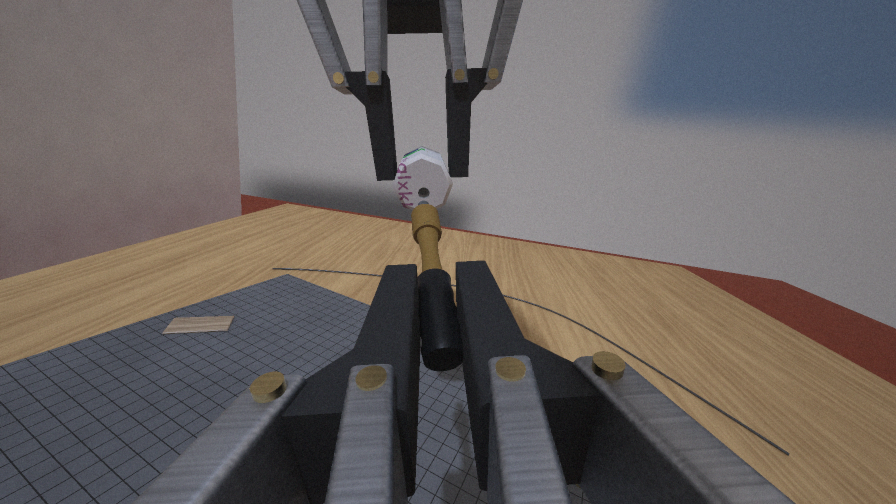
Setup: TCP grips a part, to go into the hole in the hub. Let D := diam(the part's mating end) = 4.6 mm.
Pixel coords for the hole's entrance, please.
(423, 193)
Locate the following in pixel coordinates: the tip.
(423, 205)
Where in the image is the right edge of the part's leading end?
(429, 205)
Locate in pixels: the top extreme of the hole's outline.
(423, 187)
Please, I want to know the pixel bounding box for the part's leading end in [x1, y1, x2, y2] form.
[417, 200, 429, 210]
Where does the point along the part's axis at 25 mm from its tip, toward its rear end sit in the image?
(428, 242)
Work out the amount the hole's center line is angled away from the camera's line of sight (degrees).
12
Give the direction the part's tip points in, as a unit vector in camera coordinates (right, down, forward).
[-0.13, -0.62, 0.77]
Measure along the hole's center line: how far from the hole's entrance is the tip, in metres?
Can't tell exactly when looking along the axis: probably 0.0120 to 0.0290 m. A side view would settle it.
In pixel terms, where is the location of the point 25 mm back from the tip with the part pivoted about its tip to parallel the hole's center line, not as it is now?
(423, 224)
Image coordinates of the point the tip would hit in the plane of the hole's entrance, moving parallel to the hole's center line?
(423, 193)
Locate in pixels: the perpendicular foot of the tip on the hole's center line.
(423, 205)
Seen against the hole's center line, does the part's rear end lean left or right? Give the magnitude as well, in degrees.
4° right
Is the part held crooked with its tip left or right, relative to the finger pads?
Left
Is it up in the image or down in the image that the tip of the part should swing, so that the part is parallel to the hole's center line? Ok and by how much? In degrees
17° down
